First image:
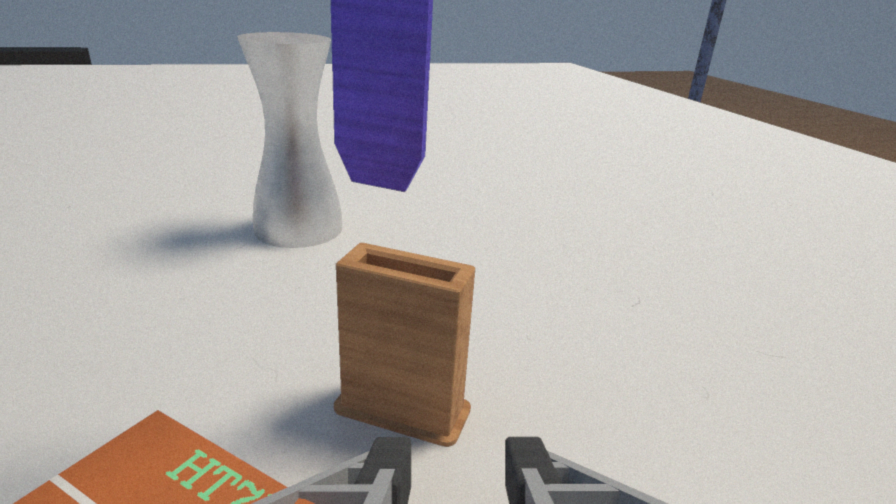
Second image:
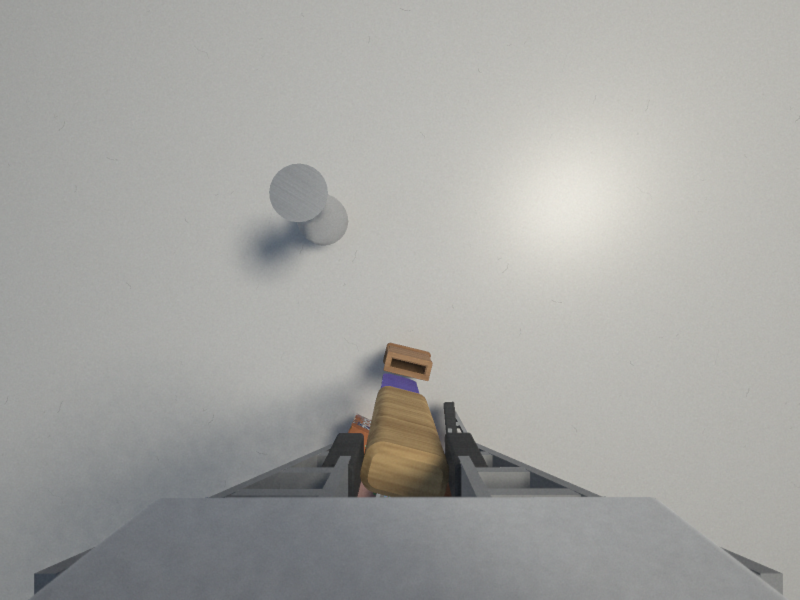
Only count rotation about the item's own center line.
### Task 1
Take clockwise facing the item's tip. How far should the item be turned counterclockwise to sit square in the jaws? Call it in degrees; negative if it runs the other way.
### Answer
-14.9
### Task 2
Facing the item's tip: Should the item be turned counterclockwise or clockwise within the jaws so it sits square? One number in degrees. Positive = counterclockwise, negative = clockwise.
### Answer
-14.9
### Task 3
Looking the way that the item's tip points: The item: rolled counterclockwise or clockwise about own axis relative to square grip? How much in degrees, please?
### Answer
clockwise, 14.9°
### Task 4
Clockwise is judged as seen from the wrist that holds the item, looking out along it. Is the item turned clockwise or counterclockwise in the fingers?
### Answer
clockwise
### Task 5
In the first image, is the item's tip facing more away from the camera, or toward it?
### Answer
away
